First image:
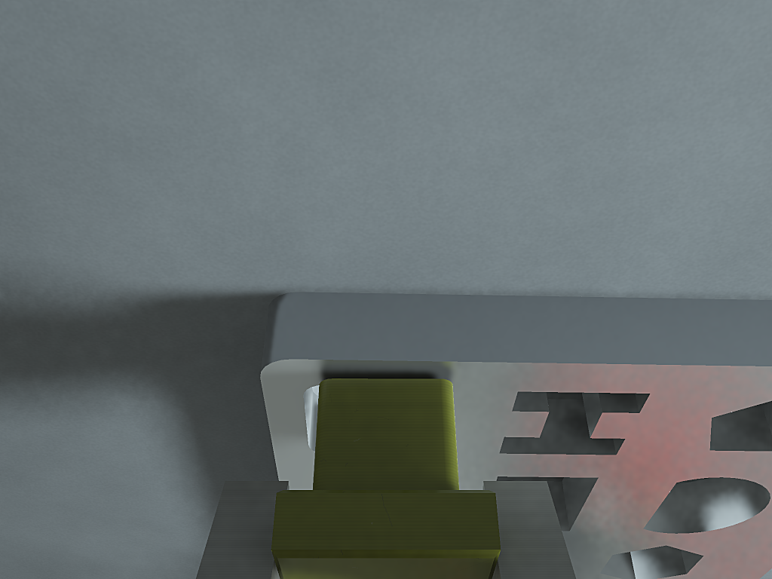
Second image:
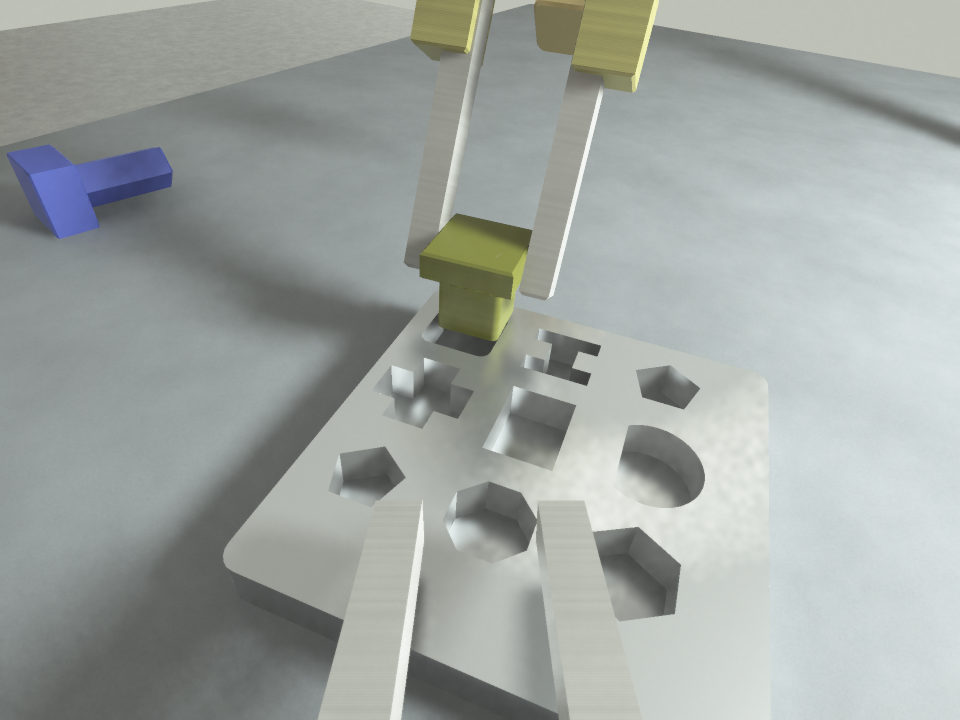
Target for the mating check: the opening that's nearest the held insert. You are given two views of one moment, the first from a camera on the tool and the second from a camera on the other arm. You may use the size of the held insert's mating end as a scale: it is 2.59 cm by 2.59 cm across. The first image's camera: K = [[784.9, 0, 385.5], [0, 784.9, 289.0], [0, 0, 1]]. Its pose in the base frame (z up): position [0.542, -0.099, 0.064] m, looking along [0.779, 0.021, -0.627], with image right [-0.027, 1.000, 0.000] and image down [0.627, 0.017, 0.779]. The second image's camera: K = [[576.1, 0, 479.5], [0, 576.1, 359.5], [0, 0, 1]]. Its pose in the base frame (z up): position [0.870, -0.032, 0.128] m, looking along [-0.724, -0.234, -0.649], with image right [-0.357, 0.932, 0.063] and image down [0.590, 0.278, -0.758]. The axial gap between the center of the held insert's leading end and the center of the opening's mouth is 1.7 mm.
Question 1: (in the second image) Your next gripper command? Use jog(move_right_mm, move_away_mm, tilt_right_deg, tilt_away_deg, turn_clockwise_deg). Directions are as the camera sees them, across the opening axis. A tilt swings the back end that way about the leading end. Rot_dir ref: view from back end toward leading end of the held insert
jog(-4.2, -6.1, 0, 0, 2)
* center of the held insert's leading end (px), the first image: (386, 412)
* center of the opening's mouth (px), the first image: (375, 422)
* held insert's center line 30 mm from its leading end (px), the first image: (385, 558)
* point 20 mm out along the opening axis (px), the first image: (374, 512)
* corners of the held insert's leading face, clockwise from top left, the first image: (318, 378), (453, 378), (445, 443), (326, 443)
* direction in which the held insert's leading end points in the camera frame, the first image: [0.00, -0.78, 0.63]
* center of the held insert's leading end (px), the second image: (476, 316)
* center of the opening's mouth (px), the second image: (465, 328)
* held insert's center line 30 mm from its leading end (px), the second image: (481, 254)
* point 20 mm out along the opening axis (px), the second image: (468, 288)
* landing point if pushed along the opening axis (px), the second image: (476, 320)
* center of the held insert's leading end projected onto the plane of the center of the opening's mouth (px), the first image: (386, 405)
